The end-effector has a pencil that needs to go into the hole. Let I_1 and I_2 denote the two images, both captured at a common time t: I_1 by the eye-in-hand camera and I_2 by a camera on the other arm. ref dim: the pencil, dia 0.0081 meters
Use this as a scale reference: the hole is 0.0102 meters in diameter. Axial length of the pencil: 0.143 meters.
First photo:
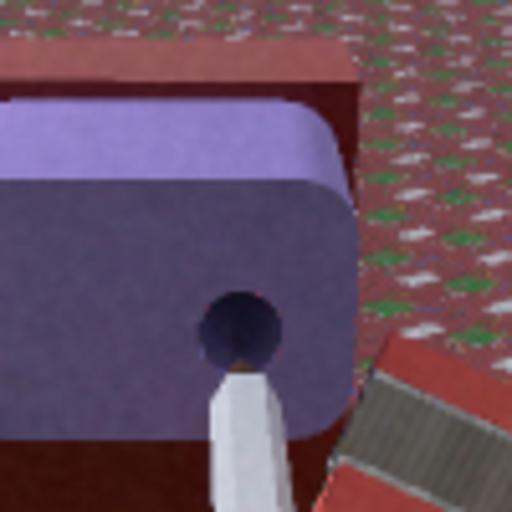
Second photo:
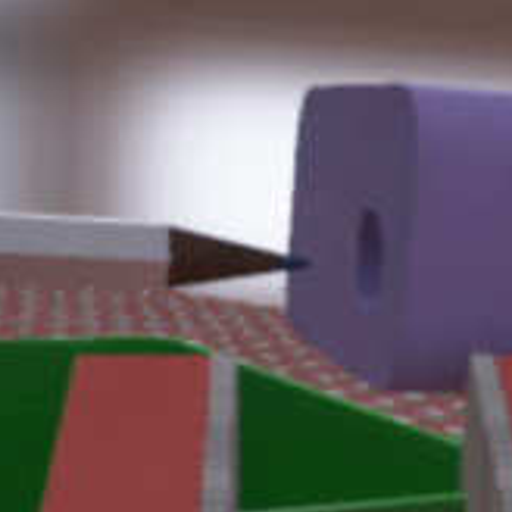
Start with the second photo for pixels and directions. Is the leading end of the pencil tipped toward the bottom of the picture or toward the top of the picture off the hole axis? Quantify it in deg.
0°
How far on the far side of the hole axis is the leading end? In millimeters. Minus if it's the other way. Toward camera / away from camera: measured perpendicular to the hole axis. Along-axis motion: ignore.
+0.1
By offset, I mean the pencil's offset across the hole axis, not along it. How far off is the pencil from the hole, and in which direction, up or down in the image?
0.9 mm down
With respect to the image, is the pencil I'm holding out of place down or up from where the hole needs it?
down
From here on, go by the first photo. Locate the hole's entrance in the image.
(240, 334)
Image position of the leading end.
(241, 359)
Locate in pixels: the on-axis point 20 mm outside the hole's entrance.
(244, 389)
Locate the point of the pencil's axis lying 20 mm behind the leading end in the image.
(246, 416)
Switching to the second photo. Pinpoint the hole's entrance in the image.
(367, 258)
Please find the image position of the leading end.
(309, 264)
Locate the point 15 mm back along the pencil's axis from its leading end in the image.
(172, 257)
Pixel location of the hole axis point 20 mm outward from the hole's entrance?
(186, 249)
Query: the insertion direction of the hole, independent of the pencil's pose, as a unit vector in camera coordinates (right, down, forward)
[0.97, 0.03, 0.24]
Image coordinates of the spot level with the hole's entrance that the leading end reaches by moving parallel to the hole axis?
(366, 266)
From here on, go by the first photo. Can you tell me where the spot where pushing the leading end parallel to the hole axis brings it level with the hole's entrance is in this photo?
(240, 342)
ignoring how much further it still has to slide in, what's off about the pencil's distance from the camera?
it's too far
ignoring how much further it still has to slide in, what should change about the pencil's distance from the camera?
make it closer
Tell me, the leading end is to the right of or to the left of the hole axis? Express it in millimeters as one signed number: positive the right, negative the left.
-0.1
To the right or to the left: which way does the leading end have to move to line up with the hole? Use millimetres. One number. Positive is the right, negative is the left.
+0.1
